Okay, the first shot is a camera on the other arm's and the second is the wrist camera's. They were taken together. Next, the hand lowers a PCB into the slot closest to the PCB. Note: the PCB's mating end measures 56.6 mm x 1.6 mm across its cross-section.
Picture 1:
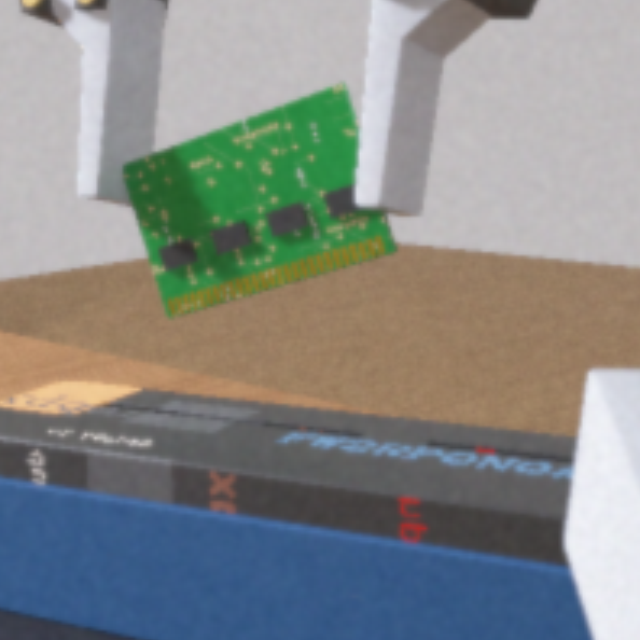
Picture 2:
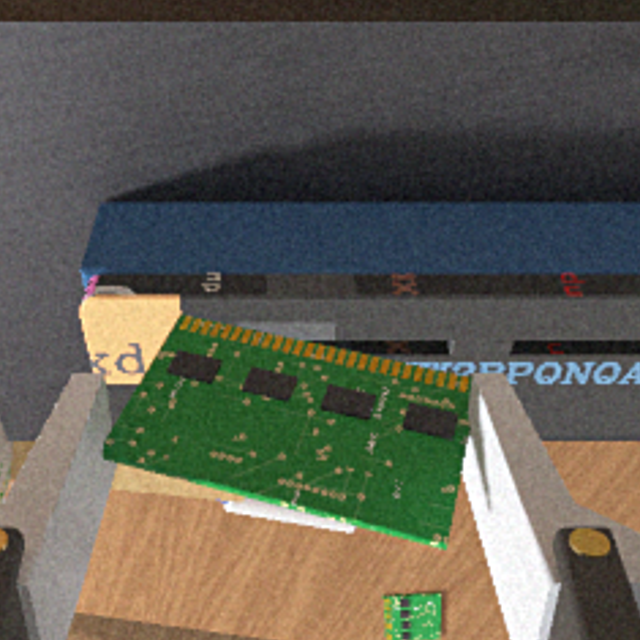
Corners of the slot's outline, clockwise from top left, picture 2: [183, 342], [452, 342], [450, 355], [185, 355]
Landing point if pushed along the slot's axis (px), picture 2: [321, 271]

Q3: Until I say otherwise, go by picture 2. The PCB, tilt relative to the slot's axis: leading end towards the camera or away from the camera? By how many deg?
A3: Towards, 1 degree

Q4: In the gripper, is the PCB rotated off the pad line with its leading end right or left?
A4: Right
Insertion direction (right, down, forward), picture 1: [0.03, 0.98, 0.17]
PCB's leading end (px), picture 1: [277, 287]
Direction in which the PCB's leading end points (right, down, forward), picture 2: [0.30, -0.67, 0.68]

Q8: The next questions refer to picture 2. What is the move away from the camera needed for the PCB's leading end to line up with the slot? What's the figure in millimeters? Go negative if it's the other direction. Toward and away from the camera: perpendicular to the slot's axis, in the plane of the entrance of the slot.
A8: 22

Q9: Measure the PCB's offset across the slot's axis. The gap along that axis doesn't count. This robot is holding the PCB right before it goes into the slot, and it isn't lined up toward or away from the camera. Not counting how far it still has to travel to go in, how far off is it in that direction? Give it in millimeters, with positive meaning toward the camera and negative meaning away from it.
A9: +22 mm
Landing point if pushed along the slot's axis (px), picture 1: [280, 393]
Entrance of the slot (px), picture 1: [225, 417]
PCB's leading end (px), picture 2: [324, 347]
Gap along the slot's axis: 22 mm
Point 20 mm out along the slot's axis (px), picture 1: [221, 317]
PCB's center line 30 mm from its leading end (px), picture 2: [273, 476]
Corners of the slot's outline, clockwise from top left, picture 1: [97, 405], [108, 400], [365, 431], [355, 436]

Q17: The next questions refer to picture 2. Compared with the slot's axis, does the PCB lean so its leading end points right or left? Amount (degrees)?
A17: Right, 17 degrees

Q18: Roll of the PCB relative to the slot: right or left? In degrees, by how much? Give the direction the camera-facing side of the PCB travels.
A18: 0 degrees
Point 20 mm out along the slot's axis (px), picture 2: [320, 416]
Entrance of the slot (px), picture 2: [317, 348]

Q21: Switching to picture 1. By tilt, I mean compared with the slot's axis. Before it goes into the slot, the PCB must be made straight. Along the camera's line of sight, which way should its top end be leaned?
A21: Toward the camera

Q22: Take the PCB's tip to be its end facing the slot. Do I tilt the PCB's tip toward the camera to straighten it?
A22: No.

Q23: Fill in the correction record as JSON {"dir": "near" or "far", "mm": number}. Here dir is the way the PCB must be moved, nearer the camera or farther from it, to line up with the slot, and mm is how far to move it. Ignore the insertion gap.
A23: {"dir": "near", "mm": 19}

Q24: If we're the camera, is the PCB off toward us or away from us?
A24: away from us
